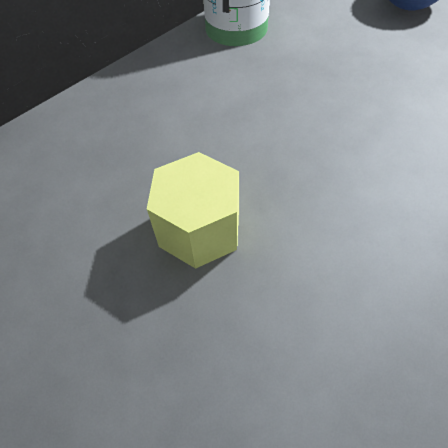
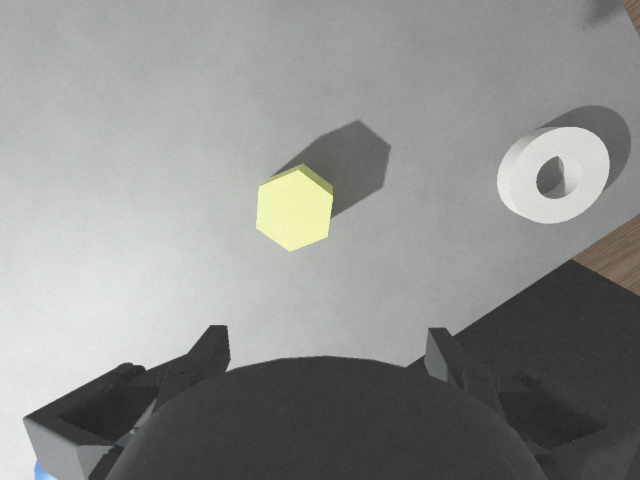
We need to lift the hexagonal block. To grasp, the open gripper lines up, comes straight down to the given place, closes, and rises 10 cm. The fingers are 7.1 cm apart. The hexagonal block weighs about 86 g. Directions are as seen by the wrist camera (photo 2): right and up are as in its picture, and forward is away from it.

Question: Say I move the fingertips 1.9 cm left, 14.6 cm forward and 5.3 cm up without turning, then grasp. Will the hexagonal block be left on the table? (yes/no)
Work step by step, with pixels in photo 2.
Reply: Open fingertips: (254, 220) and (343, 220)
Their height above the table: 1.1 cm
Way in: clear.
The fingers overlap it by 3.2 cm from their tips.
Width at the pads: 5.1 cm
Once gripped, the pads press on it head-on.
Weight: about 86 g
Center of mass: (296, 205), 1.5 cm horizontally from the middle of where it's gripped
The pads can hold that.
Answer: no
